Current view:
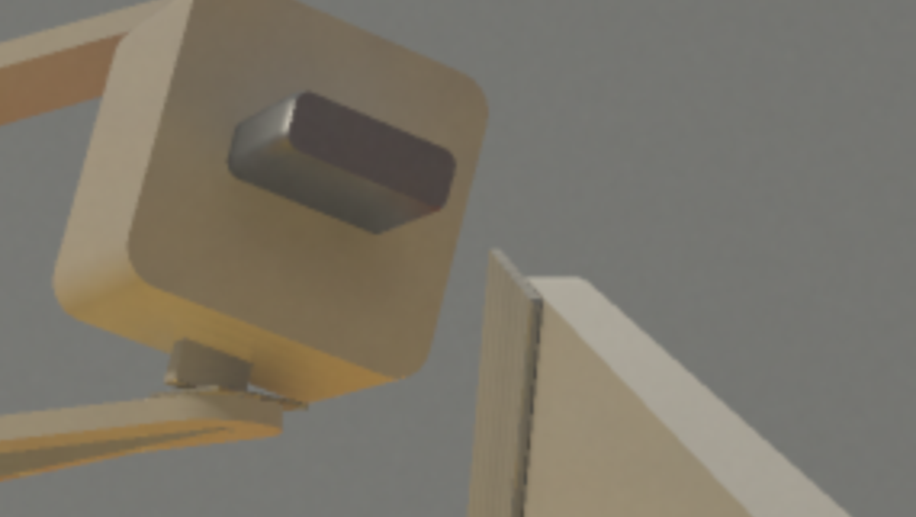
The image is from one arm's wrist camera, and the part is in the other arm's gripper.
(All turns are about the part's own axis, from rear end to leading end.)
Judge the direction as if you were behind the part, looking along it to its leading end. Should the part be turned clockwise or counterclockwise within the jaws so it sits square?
clockwise
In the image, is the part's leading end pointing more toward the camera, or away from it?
toward
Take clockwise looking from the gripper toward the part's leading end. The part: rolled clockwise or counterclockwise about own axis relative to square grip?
counterclockwise
